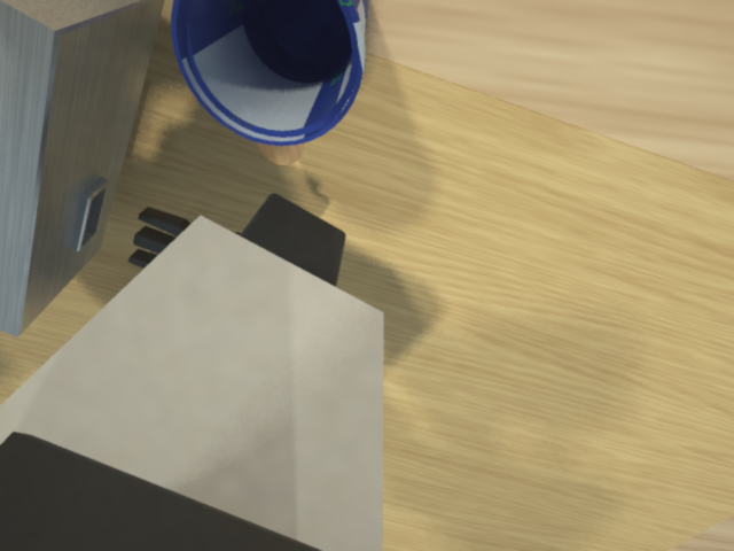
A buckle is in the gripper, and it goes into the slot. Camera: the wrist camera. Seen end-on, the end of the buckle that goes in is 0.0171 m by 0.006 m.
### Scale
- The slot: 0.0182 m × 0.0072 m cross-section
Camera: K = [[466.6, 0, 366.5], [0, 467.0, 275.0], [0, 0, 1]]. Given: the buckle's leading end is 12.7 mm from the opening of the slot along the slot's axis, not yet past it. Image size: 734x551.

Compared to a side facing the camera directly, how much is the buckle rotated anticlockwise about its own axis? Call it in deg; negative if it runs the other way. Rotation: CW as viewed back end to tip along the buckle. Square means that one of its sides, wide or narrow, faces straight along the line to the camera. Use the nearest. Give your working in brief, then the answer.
Across its tip, its midline runs from (132, 257) to (143, 209)
Square to the camera, that would run from (126, 260) to (149, 208)
So it's rolled about 31° anticlockwise
Answer: 31
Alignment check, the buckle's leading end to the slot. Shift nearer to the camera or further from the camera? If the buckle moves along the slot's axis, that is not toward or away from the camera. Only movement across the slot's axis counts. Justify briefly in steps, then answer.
Tip at (138, 234), slot at (93, 217)
Gap along the axis ≈ 12.7 mm
Pushed straight in, it lands at (91, 212)
Its miss has a component of 5.1 px nearer to the camera
Scale that way ≈ 1.14 px/mm
Offset = 5.1 / 1.14 = 4.5 mm
Answer: further
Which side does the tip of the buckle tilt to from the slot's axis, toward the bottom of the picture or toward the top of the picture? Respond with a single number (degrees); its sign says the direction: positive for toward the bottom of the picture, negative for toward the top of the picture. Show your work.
Tip at (138, 234)
10 mm back along its center line: (174, 248)
If it were straight, that would be at (173, 251)
The difference has a component of 3.1 px toward the top of the picture
At about 3.65 px/mm, that's 3.1 / 3.65 = 0.8 mm
Its back end leans asin(0.8 / 10) = 5° that way, so its tip points toward the bottom of the picture
Answer: 5
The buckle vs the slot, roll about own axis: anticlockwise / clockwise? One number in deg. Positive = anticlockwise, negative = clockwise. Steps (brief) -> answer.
Across its tip, its midline runs from (132, 257) to (143, 209)
Matched to the slot, that would run from (135, 254) to (141, 212)
So it's rolled about 12° clockwise
Answer: -12
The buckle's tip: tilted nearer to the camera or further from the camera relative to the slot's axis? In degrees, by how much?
further, 5°
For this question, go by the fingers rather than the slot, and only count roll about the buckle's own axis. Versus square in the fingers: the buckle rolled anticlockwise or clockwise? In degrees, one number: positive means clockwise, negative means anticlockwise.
0
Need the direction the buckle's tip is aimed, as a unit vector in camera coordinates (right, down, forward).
[-0.91, -0.36, -0.19]
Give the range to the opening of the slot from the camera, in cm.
14.9 cm
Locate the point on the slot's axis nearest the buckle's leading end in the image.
(139, 238)
